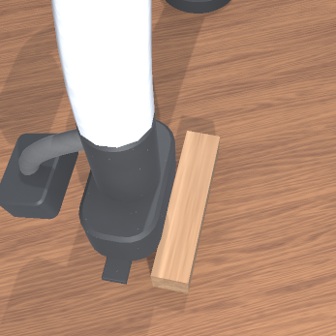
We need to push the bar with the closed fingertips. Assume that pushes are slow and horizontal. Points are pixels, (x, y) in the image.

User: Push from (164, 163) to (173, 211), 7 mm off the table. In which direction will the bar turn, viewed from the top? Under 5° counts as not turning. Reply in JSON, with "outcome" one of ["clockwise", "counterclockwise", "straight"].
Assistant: {"outcome": "straight"}
